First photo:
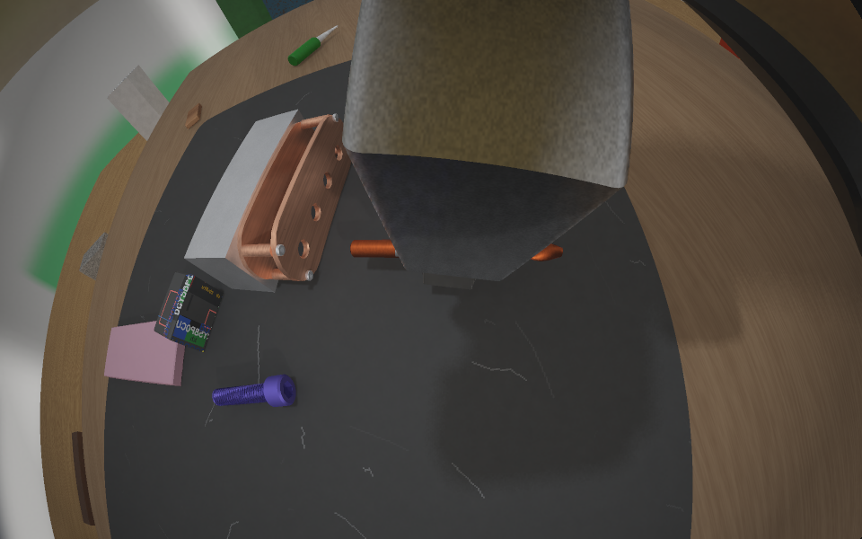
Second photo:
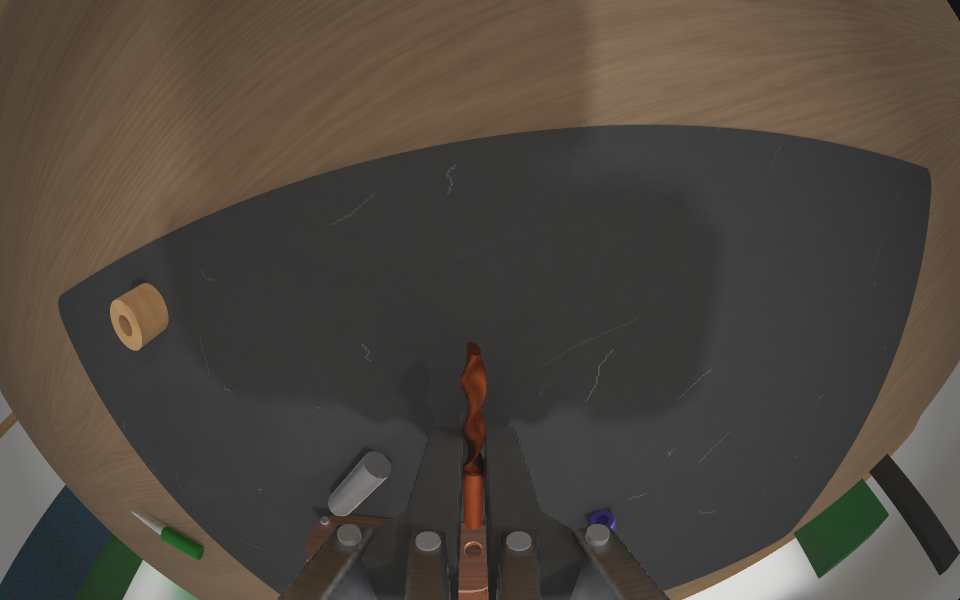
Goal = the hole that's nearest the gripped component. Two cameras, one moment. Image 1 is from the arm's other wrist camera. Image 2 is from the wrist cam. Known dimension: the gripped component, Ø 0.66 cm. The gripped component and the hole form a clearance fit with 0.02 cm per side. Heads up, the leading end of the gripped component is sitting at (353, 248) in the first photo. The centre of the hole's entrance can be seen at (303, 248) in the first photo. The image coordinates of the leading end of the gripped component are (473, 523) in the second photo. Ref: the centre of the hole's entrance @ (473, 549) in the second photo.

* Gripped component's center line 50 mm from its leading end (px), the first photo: (486, 250)
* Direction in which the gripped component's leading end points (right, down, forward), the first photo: [-0.97, -0.03, 0.23]
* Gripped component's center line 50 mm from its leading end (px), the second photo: (473, 429)
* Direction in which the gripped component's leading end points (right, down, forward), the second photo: [0.00, 0.91, 0.42]
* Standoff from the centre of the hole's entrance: 23.2 mm
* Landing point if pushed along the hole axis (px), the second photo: (473, 549)
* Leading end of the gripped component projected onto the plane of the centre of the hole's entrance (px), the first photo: (303, 248)
